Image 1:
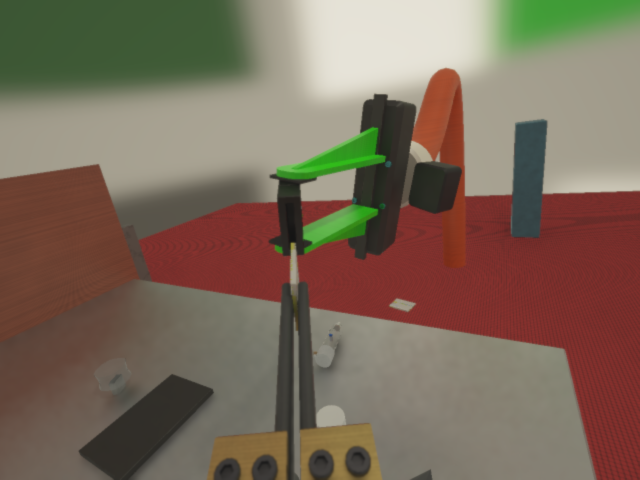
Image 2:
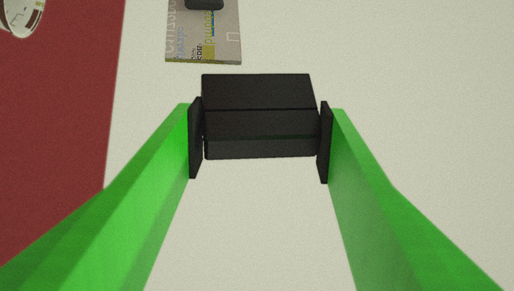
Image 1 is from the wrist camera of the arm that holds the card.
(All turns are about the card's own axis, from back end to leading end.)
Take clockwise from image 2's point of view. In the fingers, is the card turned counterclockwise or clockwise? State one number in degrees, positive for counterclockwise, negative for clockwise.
0
